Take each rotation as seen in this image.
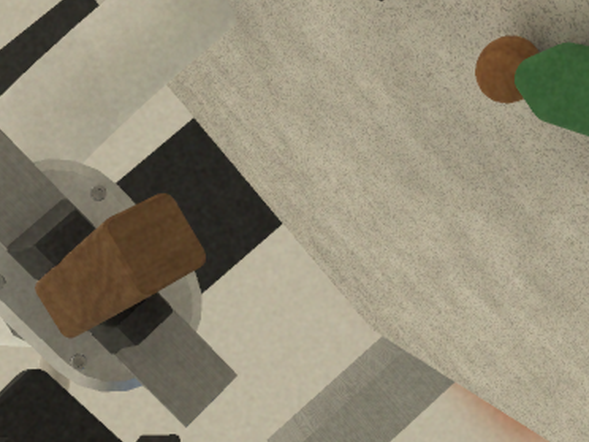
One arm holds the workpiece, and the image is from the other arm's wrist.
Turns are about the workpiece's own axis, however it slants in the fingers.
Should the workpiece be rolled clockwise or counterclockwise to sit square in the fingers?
counterclockwise
